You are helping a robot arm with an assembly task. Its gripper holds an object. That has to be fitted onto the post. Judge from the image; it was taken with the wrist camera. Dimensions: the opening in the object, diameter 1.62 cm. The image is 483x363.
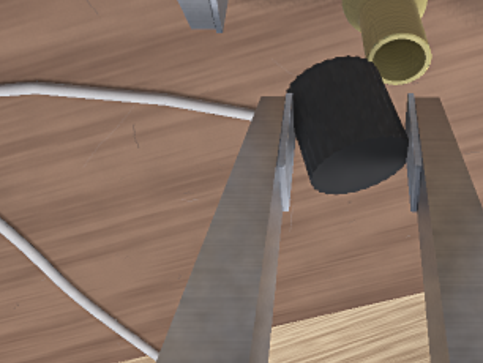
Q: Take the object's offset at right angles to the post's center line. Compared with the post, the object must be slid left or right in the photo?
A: Right
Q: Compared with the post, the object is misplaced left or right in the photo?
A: Left
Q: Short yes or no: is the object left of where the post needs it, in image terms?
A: Yes
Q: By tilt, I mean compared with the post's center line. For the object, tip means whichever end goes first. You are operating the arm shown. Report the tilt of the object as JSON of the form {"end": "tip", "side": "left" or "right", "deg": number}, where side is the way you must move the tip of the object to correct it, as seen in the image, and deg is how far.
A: {"end": "tip", "side": "right", "deg": 11}
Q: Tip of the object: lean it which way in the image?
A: Right
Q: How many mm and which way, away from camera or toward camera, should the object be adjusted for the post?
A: 2.4 mm away from the camera.
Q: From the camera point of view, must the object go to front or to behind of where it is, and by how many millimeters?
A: To behind, 2.4 mm
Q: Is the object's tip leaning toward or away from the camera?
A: It's leaning toward the camera.
